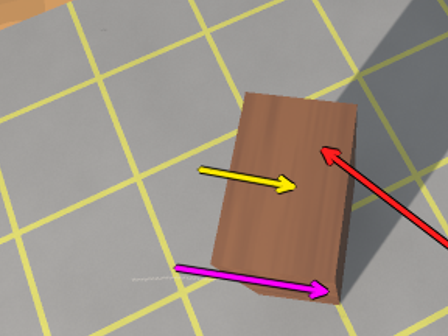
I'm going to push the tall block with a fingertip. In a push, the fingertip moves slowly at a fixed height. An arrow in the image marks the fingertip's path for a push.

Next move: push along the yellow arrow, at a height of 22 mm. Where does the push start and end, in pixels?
From (201, 169) to (292, 186)

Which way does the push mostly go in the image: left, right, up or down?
right

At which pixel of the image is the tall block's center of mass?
(299, 215)

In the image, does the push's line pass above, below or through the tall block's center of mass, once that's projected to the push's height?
Above it

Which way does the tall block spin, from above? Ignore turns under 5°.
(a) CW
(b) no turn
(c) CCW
a
